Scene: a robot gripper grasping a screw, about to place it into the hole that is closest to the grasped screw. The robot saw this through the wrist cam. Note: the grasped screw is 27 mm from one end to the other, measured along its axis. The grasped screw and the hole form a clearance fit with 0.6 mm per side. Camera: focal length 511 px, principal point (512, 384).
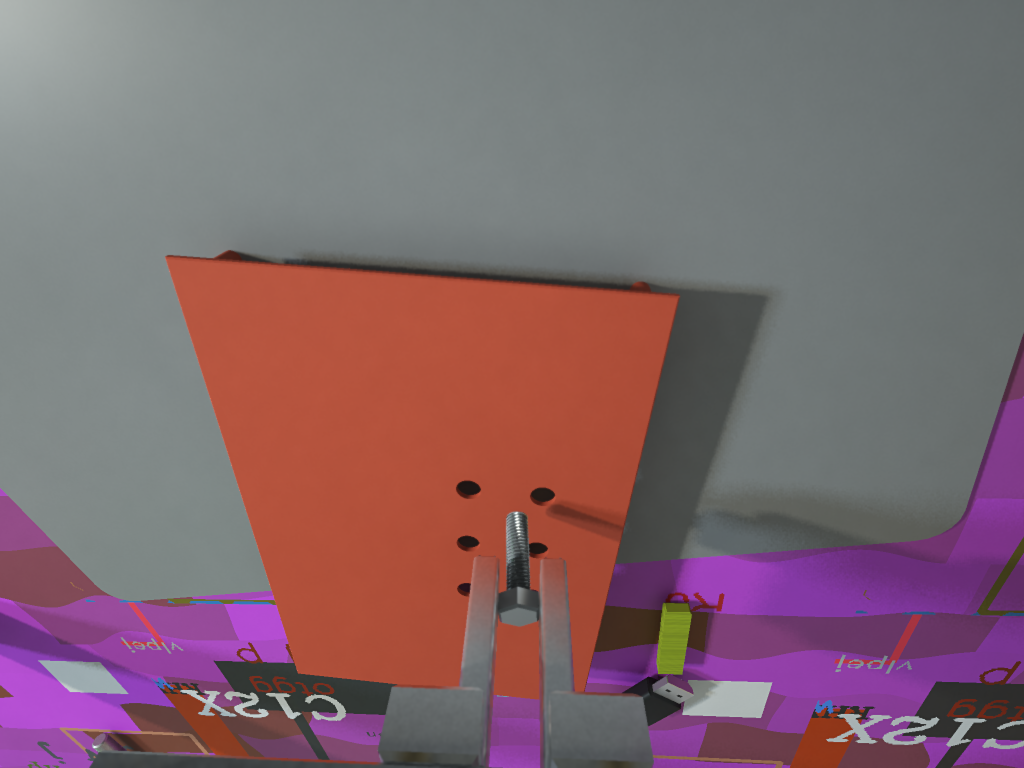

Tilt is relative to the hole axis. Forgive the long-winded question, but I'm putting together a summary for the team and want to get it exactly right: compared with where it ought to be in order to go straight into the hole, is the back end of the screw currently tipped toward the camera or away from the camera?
Away
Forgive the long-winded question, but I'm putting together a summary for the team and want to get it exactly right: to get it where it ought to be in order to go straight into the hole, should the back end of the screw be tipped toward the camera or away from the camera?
Toward
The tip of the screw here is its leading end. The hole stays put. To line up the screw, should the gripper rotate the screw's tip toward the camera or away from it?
Rotate the tip 8° away from the camera.
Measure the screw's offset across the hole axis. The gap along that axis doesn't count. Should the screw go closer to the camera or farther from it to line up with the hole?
Closer
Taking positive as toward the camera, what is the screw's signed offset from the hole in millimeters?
-1.8 mm
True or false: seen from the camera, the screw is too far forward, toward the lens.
False
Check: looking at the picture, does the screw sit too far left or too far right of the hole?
Too far left
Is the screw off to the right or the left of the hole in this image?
The left
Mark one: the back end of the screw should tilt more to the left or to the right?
left
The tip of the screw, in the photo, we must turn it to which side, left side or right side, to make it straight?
right
